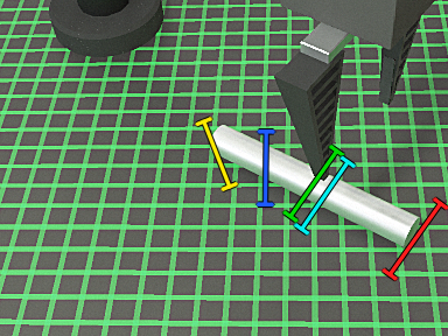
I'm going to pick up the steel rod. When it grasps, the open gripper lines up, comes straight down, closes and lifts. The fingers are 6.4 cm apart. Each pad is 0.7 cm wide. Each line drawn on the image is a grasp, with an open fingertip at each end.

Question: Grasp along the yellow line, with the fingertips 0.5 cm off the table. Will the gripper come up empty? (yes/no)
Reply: yes
